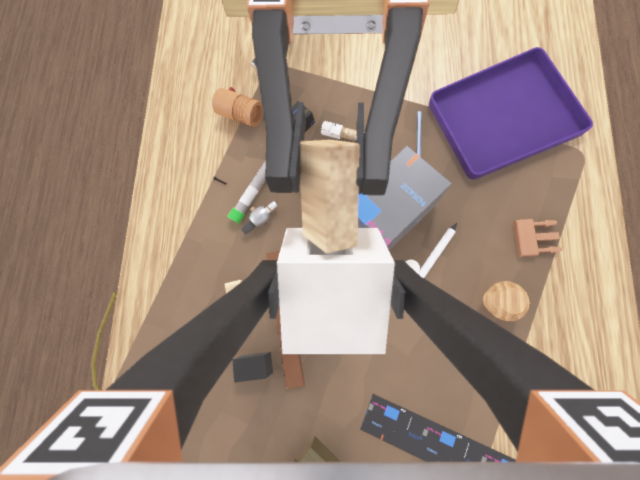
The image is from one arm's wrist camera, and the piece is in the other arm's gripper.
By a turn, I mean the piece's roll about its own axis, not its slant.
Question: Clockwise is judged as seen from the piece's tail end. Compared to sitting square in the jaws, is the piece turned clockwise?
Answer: no
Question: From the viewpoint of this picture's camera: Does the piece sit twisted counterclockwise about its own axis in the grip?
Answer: yes
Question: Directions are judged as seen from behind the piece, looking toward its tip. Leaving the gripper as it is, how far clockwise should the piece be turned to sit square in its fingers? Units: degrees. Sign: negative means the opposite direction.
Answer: 31
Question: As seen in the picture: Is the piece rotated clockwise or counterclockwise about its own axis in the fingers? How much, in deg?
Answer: counterclockwise, 31°
